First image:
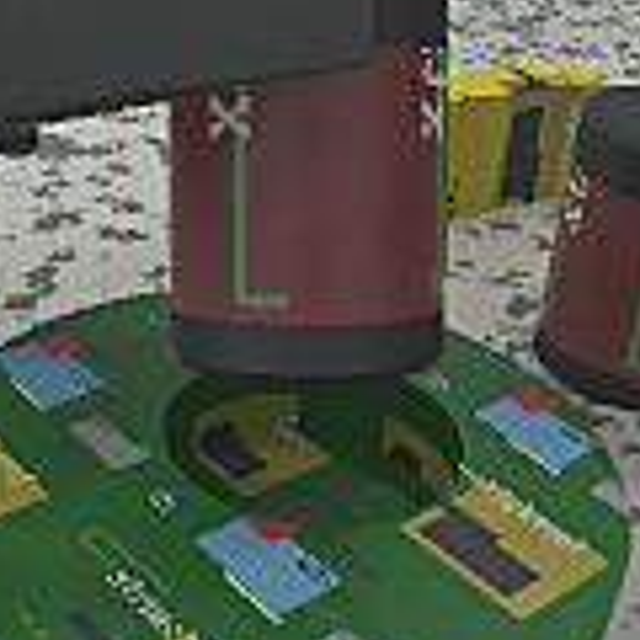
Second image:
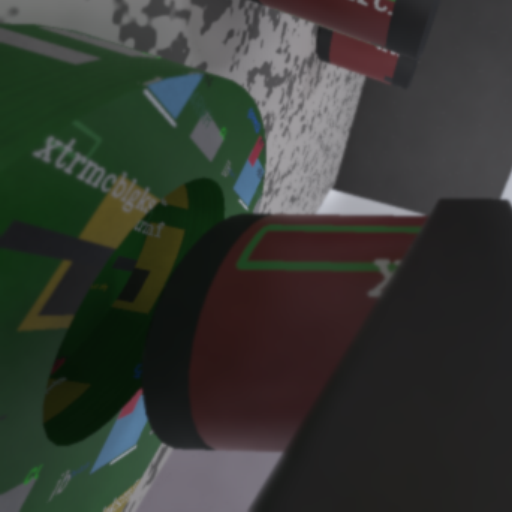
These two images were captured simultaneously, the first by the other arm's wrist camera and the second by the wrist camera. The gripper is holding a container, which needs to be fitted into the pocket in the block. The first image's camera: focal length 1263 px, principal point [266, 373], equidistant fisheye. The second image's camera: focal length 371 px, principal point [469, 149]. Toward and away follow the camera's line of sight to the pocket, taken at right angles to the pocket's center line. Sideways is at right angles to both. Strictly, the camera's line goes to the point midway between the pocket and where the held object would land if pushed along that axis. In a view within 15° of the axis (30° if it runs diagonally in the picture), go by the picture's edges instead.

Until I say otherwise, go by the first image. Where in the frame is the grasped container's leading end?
[307, 359]
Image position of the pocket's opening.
[314, 431]
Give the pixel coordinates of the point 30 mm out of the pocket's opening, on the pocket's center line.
[332, 286]
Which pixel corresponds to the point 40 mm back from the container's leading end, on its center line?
[308, 127]
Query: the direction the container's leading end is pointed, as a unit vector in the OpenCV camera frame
[0.00, 0.98, 0.20]
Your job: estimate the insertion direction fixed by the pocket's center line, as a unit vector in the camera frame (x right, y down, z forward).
[-0.08, 0.84, 0.53]
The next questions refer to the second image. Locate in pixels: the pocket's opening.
[159, 293]
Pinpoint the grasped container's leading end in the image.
[225, 317]
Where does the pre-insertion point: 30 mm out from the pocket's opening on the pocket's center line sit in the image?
[295, 319]
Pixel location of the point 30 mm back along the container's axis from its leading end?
[355, 319]
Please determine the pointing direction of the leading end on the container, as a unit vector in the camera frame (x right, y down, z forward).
[-1.00, -0.01, 0.01]
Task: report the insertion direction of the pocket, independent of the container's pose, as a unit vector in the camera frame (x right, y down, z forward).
[-0.93, -0.30, -0.21]
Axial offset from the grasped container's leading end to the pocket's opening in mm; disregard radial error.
15 mm
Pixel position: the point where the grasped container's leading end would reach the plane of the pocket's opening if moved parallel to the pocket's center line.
[151, 303]
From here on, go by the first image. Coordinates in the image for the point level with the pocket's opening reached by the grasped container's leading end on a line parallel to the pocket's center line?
[299, 431]
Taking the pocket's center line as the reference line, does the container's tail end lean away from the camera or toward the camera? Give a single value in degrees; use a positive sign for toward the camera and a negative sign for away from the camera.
-20
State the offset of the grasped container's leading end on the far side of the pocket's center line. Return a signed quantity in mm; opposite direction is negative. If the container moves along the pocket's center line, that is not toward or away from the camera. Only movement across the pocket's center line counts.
0
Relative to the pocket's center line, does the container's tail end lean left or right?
left
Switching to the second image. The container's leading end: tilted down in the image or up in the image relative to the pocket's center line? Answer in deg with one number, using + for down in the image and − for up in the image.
9
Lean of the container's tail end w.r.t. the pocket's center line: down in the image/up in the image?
up
